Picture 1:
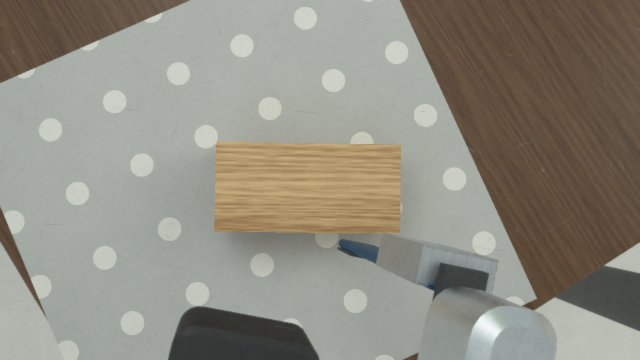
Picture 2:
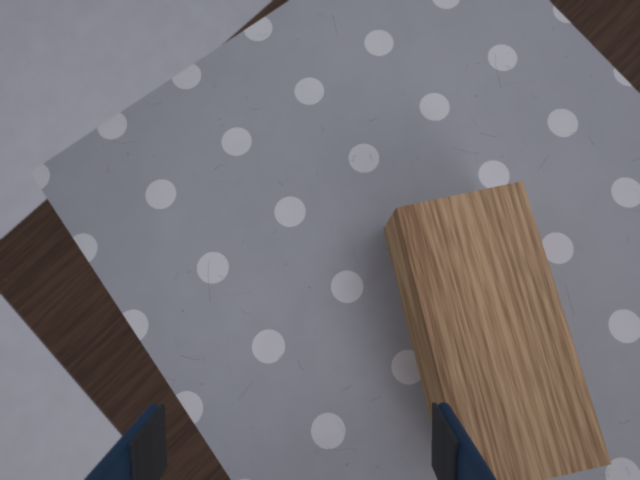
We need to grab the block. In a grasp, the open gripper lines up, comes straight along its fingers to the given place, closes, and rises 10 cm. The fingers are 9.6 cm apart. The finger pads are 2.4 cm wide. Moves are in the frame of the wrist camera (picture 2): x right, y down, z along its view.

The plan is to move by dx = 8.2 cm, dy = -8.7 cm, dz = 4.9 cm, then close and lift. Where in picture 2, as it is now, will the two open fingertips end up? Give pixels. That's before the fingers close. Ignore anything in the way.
(374, 206) and (577, 203)

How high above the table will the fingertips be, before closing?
2.3 cm

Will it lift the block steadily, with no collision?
Yes
